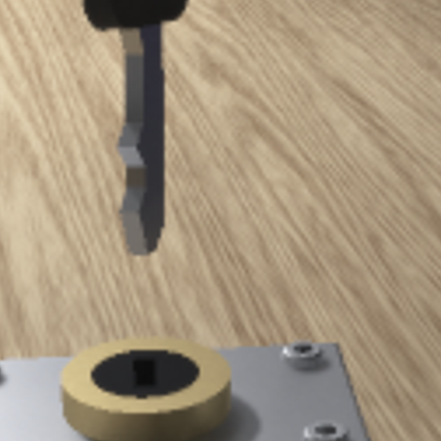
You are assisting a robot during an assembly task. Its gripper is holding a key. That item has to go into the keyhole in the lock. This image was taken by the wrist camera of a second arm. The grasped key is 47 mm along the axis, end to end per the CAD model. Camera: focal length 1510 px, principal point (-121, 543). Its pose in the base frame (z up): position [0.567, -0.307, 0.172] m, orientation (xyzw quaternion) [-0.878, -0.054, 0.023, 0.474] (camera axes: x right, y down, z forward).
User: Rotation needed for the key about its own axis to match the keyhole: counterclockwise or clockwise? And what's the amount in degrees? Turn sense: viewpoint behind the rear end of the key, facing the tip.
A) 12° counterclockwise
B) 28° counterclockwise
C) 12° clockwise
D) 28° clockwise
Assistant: B

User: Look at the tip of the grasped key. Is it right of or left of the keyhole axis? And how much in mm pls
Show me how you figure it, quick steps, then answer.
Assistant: Tip at (142, 253), keyhole at (145, 373)
Gap along the axis ≈ 16.2 mm
Pushed straight in, it lands at (144, 372)
Its miss has a component of 0.6 px left
Scale that way ≈ 7.98 px/mm
Offset = 0.6 / 7.98 = 0.1 mm
Final answer: Left, 0.1 mm

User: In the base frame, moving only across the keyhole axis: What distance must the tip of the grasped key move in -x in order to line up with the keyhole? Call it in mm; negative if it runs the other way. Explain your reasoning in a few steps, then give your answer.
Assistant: Move right ≈ 0.1 mm, along [0.99, -0.02, 0.12]
Move away from the camera ≈ -0.1 mm, along [0.02, 1.00, 0.00]
x: 0.1 × 0.99 + -0.1 × 0.02 = 0.1 mm
Final answer: -0.1

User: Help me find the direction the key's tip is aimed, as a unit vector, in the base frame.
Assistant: [0.11, -0.19, -0.97]

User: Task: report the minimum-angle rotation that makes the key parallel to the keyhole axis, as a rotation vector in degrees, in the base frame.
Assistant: [11, -1, 1]

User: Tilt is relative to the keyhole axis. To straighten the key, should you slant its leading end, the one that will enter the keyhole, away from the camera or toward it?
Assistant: away

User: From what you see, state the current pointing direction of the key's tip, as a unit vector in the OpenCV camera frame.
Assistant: [0.08, 0.93, 0.36]

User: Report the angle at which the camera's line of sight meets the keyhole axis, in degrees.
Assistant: 63°

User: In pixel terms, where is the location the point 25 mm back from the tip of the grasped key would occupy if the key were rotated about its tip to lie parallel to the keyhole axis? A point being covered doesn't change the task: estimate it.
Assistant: (138, 44)
